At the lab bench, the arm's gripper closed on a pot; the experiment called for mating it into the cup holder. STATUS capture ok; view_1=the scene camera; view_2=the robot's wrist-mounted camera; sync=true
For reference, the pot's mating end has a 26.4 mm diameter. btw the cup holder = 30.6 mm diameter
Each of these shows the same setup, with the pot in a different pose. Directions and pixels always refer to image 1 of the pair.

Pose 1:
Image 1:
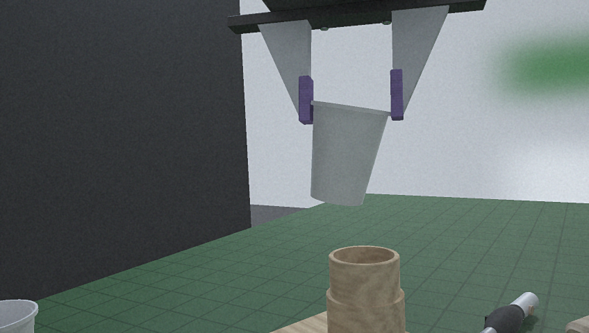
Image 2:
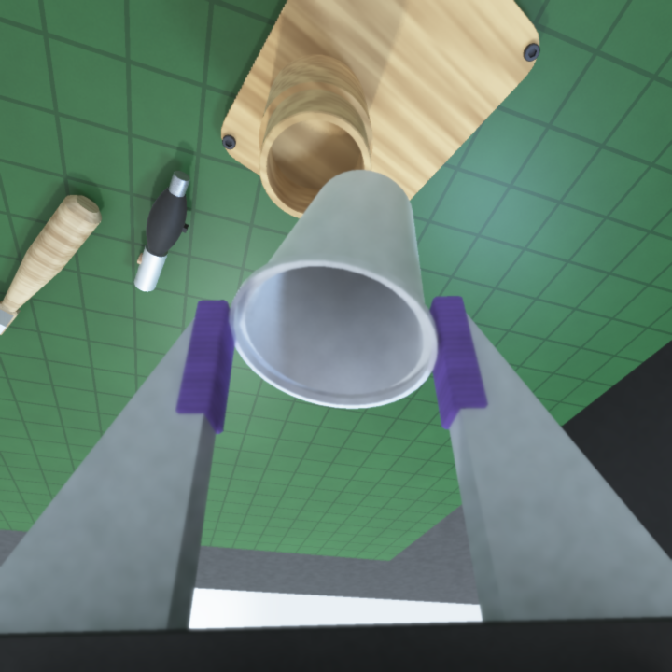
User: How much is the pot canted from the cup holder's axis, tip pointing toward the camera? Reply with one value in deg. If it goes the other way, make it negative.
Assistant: -1

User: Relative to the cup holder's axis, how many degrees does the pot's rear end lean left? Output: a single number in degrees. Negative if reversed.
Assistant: -11

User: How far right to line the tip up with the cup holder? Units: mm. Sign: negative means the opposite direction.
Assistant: 13

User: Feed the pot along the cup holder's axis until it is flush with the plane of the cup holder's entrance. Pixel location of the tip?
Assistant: [338, 253]

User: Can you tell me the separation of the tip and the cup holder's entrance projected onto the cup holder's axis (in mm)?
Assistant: 28 mm

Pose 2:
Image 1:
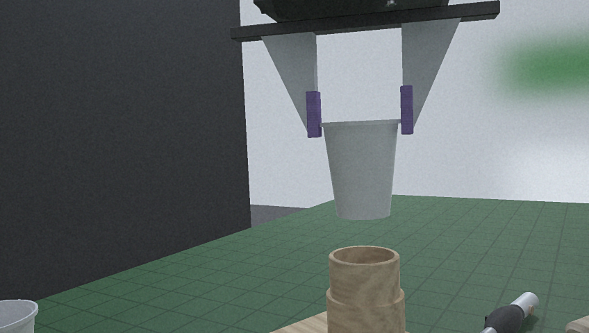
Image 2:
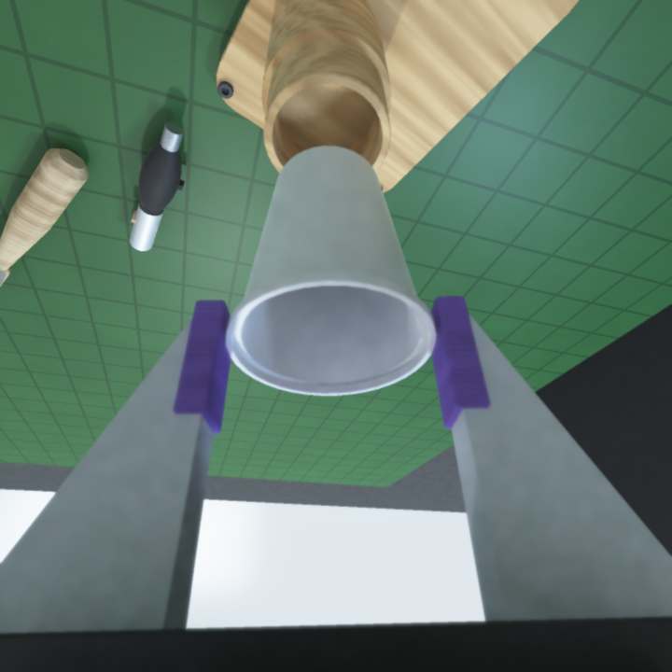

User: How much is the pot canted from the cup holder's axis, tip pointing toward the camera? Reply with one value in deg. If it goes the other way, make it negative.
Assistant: 0

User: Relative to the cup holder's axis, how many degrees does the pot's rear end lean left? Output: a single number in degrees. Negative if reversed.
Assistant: 0

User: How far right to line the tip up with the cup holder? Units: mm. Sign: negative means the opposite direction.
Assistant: 0

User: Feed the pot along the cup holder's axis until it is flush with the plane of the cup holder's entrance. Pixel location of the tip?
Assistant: [364, 253]

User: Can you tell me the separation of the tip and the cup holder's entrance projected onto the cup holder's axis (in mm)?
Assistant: 20 mm

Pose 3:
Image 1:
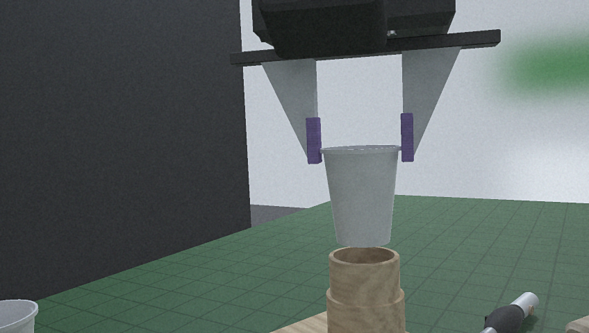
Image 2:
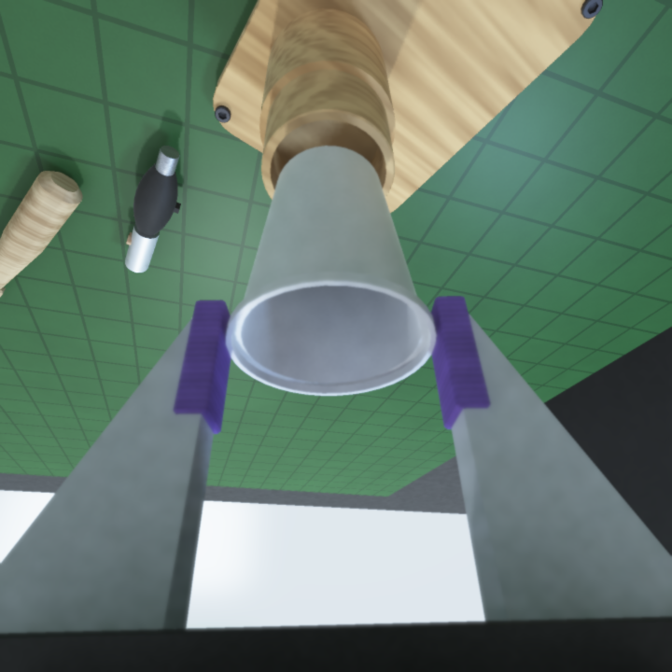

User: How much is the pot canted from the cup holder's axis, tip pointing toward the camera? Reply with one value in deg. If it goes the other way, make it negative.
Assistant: 0

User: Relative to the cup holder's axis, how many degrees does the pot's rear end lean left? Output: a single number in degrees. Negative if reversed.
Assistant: 0

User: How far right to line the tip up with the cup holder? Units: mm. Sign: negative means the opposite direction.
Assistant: 0

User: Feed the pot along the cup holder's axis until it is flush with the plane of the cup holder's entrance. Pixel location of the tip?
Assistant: [363, 254]

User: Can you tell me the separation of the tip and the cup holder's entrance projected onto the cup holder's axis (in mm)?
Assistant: 7 mm
